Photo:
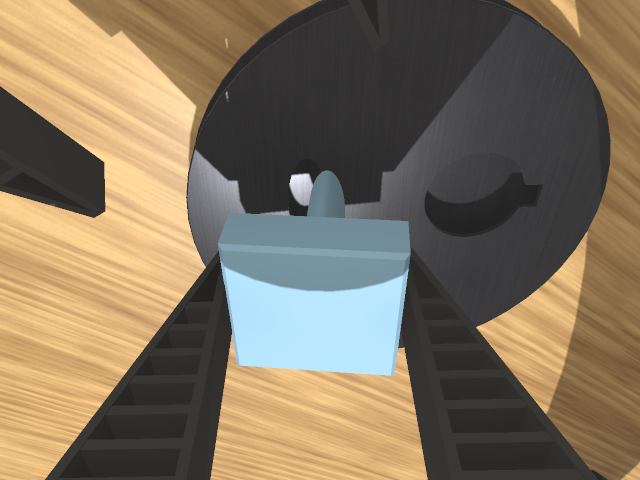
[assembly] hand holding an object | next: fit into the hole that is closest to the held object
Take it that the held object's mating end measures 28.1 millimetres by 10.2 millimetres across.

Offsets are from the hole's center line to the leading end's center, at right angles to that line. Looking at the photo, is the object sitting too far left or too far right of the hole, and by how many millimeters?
Too far right, 5.4 mm

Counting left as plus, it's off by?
-5.4 mm

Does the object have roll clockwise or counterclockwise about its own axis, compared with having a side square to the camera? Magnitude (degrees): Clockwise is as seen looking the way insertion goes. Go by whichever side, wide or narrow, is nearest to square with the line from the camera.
6° counterclockwise

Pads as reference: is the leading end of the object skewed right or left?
Right

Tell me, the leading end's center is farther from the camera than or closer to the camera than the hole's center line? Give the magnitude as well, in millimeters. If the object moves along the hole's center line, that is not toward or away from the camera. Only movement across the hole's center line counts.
0.1 mm closer

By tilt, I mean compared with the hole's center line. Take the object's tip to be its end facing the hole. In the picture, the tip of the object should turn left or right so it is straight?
left

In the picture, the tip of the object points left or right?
right

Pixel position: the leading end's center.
(327, 213)

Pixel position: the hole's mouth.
(306, 201)

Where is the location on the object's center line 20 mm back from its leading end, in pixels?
(321, 259)

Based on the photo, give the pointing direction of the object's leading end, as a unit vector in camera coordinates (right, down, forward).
[0.08, -0.63, 0.78]

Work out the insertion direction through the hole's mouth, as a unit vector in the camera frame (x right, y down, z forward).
[-0.06, -0.63, 0.78]

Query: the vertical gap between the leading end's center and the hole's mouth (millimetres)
6.8

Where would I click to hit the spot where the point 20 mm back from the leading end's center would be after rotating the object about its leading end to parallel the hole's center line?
(332, 259)
